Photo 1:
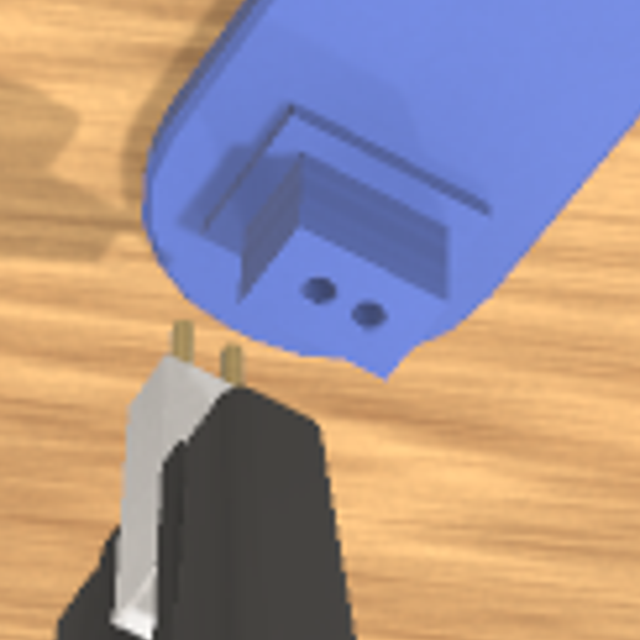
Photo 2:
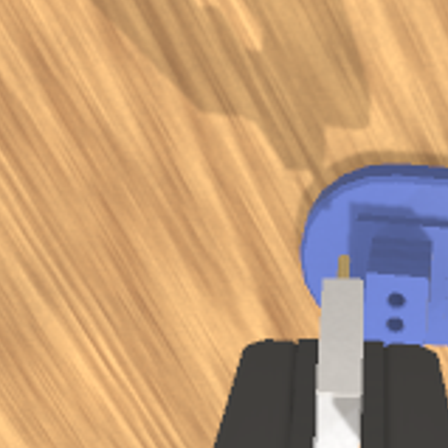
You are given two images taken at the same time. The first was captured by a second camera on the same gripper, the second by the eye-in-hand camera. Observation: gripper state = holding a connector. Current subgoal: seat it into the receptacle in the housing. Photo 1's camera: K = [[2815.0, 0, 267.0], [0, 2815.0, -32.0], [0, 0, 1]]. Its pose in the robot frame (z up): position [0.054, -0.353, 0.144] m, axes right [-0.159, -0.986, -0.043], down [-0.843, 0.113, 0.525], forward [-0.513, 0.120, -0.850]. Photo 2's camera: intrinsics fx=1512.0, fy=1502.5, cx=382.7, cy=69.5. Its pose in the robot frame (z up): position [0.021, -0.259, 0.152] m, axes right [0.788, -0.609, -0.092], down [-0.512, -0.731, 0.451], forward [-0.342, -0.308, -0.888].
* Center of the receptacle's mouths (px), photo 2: [395, 313]
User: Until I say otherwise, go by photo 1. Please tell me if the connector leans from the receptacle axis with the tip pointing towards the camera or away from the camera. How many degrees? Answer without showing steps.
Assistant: Away, 5°
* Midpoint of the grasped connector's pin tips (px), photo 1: [208, 340]
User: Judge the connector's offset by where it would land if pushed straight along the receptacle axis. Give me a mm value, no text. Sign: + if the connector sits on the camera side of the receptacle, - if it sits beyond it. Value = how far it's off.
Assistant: -3
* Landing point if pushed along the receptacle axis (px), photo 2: [344, 266]
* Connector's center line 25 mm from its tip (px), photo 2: [338, 415]
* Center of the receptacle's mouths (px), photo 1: [343, 304]
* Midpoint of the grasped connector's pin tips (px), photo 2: [343, 272]
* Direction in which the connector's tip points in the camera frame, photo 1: [0.00, -0.45, 0.89]
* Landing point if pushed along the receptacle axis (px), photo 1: [209, 329]
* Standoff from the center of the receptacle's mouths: 1 mm
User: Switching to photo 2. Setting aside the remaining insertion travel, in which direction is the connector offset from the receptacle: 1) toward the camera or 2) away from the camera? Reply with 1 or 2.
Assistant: 1
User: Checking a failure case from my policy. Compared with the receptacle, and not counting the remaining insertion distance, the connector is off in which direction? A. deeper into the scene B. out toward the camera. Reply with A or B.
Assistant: B
